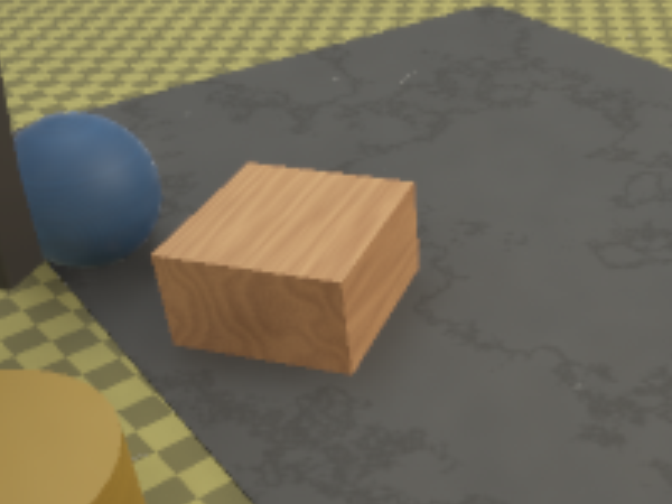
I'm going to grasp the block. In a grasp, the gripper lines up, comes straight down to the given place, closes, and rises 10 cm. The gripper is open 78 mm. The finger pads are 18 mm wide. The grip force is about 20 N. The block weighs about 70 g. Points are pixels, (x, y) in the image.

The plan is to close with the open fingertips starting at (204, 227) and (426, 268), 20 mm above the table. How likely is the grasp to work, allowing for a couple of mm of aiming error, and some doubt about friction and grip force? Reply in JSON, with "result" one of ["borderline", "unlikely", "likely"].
{"result": "likely"}
